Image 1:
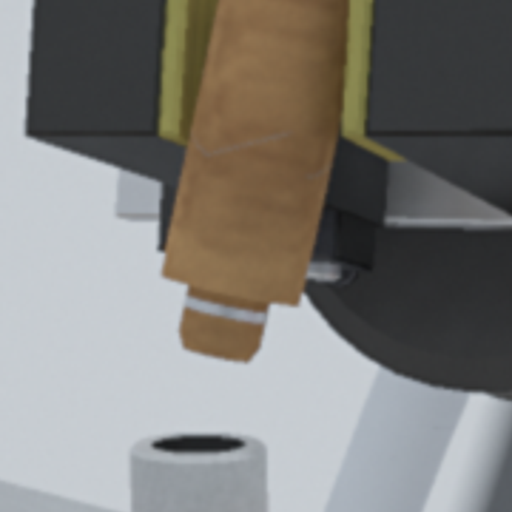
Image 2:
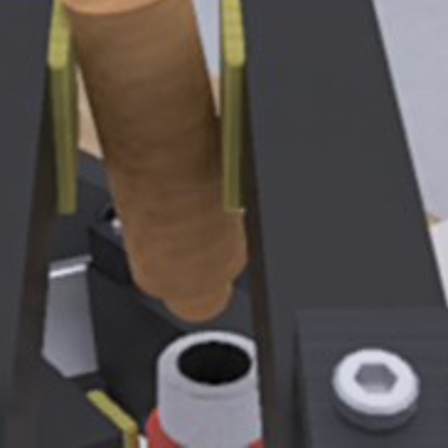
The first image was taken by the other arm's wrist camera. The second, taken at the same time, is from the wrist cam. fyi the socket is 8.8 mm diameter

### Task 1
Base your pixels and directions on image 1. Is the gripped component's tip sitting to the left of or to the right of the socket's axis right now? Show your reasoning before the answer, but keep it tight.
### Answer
Tip at (215, 355), socket at (198, 444)
Gap along the axis ≈ 8.2 mm
Pushed straight in, it lands at (216, 444)
Its miss has a component of 18.5 px to the right
Scale that way ≈ 10.96 px/mm
Offset = 18.5 / 10.96 = 1.7 mm
=> right
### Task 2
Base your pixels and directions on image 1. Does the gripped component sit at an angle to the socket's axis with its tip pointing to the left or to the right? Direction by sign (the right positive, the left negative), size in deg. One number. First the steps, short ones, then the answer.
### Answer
Tip at (215, 355)
30 mm back along its center line: (287, 26)
If it were straight, that would be at (211, 17)
The difference has a component of 76.2 px to the right
At about 11.33 px/mm, that's 76.2 / 11.33 = 6.7 mm
Its tail end leans asin(6.7 / 30) = 13° that way, so its tip points to the left
=> -13
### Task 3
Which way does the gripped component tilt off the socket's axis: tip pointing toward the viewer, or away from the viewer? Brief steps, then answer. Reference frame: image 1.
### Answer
If it were straight, the gripped component would be seen about 81° from end-on
It's seen about 85° from end-on
Its tail end leans 85 - 81 = 4° away from the viewer, so its tip points toward the viewer
=> toward
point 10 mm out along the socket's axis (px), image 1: (197, 335)
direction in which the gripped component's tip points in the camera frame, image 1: [-0.21, 0.97, 0.10]
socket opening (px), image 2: (214, 362)
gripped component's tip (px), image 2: (200, 301)
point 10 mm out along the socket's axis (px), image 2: (213, 284)
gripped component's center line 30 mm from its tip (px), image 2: (145, 74)
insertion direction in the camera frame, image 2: [0.01, 0.96, 0.27]
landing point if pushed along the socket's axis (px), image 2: (200, 366)
